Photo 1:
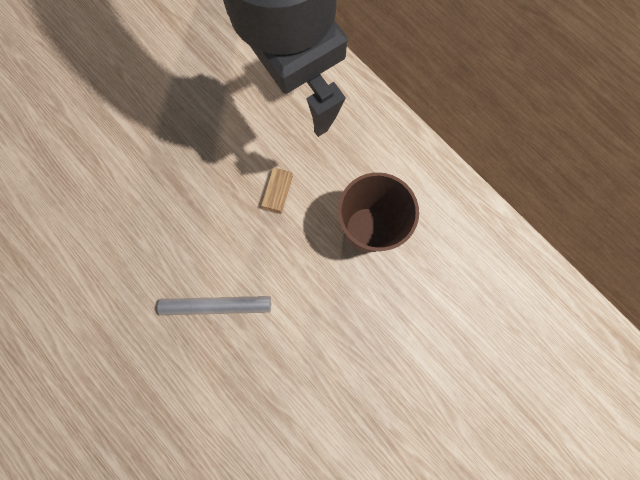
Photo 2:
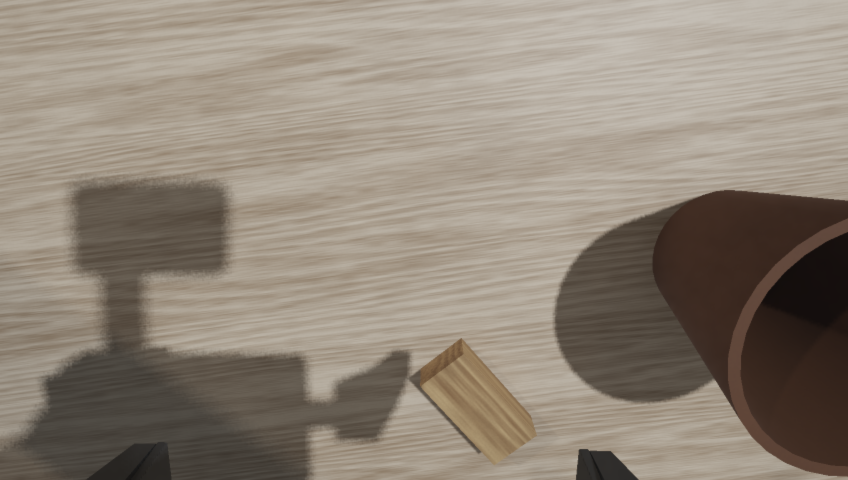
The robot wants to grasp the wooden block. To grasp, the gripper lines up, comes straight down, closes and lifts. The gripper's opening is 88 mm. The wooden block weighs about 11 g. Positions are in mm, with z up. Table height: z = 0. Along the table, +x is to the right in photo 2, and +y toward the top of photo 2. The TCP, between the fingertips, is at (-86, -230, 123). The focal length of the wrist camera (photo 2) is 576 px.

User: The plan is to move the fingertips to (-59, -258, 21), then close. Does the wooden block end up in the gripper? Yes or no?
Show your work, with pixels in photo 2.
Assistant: Open fingertips: (356, 359) and (576, 363)
Their height above the table: 21 mm
Way in: clear.
Between the pads: nothing. They close 6 mm short of it.
Answer: No

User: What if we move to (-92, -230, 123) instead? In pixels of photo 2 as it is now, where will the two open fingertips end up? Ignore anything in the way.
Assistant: (143, 461) and (549, 468)
